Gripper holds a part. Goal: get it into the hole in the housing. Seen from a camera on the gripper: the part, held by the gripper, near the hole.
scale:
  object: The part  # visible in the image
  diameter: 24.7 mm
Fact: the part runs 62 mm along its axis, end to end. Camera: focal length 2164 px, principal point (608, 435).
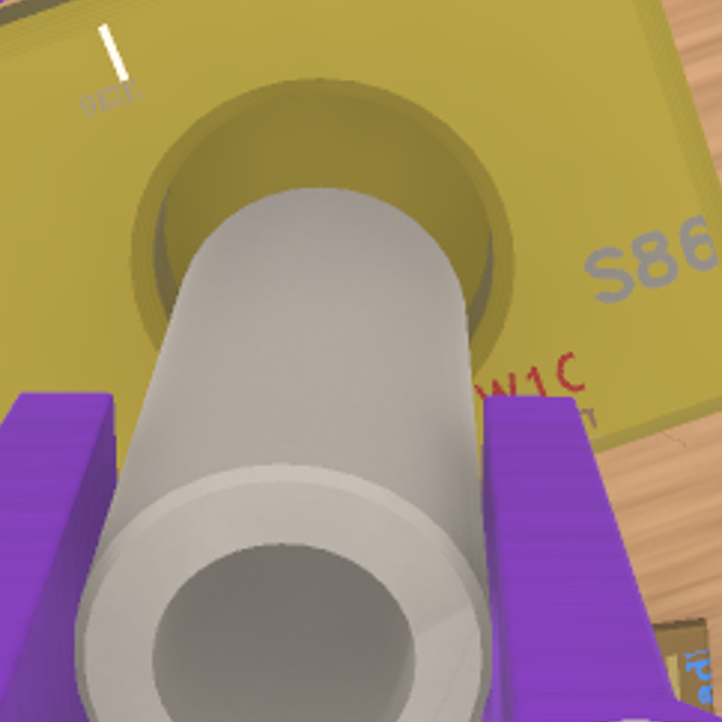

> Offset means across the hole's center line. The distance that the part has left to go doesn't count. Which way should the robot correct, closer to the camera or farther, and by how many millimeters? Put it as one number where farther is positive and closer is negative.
-5.0 mm
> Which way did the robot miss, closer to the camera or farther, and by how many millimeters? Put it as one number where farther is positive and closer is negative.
+5.0 mm
